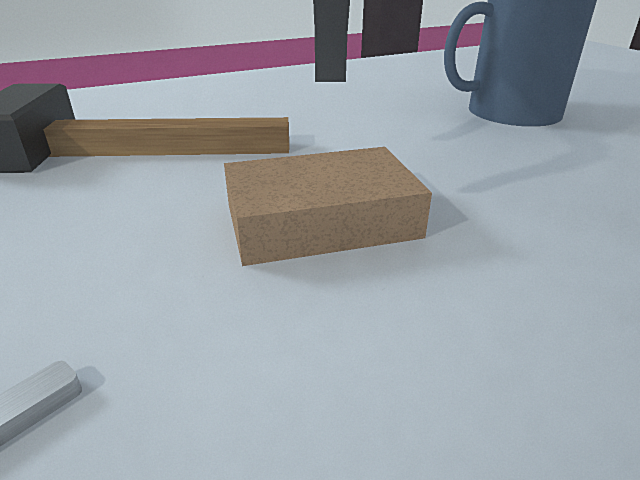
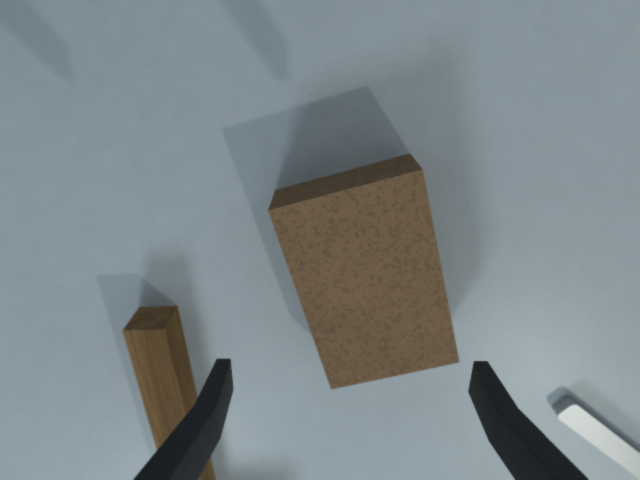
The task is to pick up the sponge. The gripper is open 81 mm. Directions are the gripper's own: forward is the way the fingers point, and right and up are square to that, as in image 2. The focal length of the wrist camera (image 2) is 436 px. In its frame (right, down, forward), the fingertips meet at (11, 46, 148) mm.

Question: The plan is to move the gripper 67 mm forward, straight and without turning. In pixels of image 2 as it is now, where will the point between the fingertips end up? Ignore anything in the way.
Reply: (343, 278)

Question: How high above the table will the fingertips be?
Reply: 23 mm

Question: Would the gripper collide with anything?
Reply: Yes.

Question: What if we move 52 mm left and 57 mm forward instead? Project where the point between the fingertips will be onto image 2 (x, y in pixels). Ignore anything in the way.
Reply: (231, 288)

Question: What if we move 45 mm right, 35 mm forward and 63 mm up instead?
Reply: (479, 169)

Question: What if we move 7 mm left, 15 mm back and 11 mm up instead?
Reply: (330, 380)

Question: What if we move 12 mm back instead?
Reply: (353, 403)

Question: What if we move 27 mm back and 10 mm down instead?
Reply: (355, 465)

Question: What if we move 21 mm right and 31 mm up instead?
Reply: (423, 299)

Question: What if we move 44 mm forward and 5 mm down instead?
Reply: (345, 314)

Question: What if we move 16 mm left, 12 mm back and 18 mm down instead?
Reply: (303, 442)
